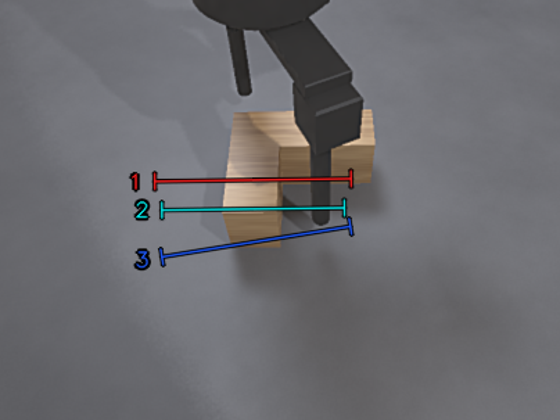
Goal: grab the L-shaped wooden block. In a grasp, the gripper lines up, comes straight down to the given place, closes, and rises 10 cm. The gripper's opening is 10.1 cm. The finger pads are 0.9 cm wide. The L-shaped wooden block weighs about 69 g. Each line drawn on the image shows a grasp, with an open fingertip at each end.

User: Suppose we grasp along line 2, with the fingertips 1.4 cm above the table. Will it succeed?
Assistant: Yes
